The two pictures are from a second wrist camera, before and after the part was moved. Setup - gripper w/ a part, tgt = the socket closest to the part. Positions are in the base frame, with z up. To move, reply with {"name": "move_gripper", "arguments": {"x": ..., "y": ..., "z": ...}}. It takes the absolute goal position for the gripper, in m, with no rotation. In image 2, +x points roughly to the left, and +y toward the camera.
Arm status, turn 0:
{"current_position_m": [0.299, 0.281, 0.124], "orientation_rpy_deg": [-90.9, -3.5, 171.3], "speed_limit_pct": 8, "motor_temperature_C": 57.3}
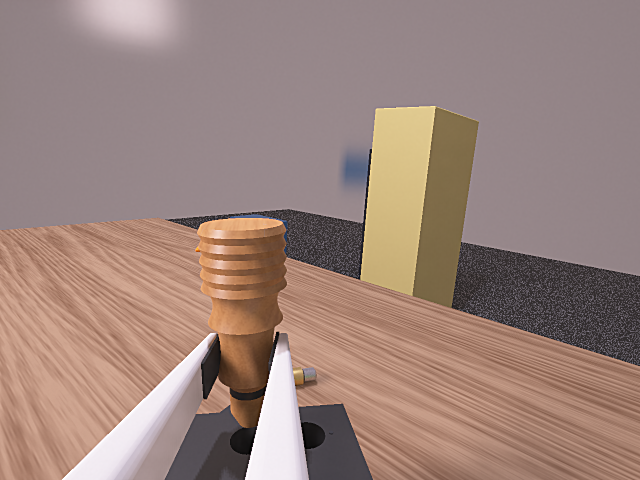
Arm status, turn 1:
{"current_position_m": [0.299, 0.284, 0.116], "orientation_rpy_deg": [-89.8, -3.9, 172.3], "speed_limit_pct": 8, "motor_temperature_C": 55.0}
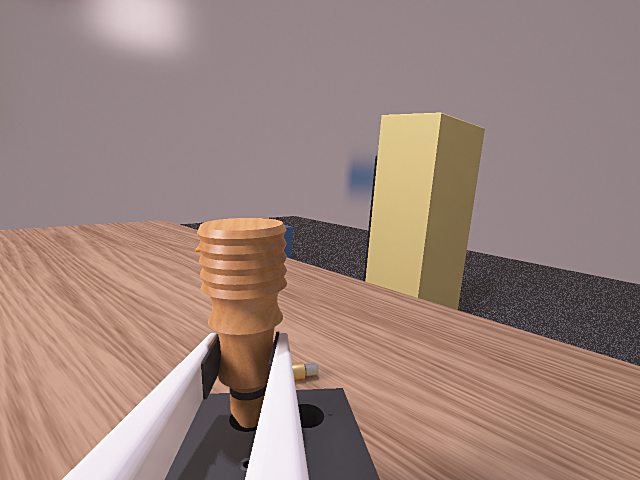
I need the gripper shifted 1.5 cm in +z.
{"name": "move_gripper", "arguments": {"x": 0.299, "y": 0.284, "z": 0.131}}
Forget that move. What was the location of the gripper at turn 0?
[0.299, 0.281, 0.124]
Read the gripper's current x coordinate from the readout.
0.299
